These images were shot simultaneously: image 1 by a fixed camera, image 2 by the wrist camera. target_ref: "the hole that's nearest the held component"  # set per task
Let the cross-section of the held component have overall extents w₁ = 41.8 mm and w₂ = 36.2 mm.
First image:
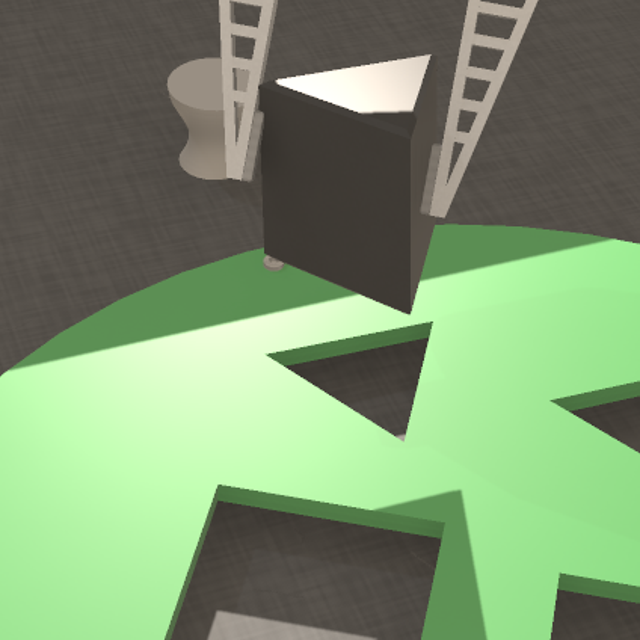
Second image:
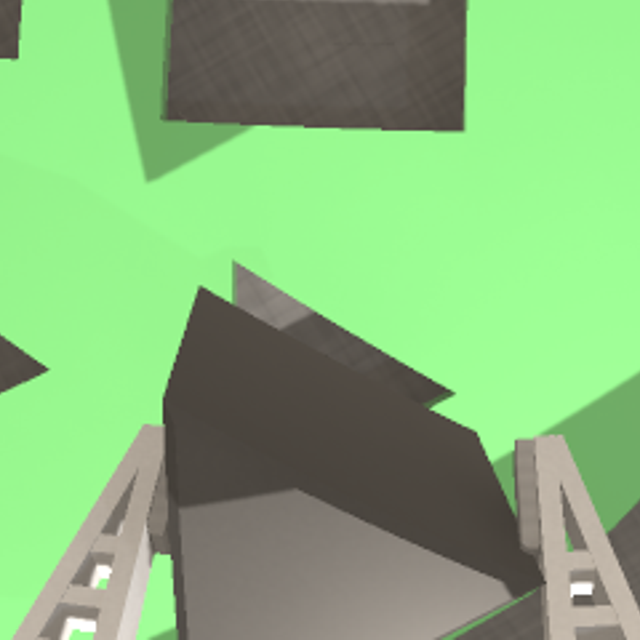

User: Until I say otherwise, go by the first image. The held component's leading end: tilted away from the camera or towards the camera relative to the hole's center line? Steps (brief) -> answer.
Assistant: If it were straight, the held component would be seen about 51° from end-on
It's seen about 60° from end-on
Its rear end leans 60 - 51 = 9° away from the camera, so its leading end points towards the camera
So: Towards
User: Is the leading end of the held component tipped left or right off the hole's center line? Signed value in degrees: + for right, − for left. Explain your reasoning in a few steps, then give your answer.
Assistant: Leading end at [370, 266]
30 mm back along its center line: [369, 146]
If it were straight, that would be at [377, 157]
The difference has a component of 9.0 px left
At about 4.63 px/mm, that's 9.0 / 4.63 = 1.9 mm
Its rear end leans asin(1.9 / 30) = 4° that way, so its leading end points right
So: 4
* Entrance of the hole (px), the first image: [367, 370]
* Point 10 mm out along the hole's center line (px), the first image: [369, 338]
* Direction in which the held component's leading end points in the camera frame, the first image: [0.00, 0.90, 0.44]
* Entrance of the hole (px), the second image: [305, 390]
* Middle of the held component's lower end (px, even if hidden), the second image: [295, 432]
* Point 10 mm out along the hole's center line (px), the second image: [301, 403]
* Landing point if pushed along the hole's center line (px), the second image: [310, 383]
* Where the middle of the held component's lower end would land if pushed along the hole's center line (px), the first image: [363, 373]
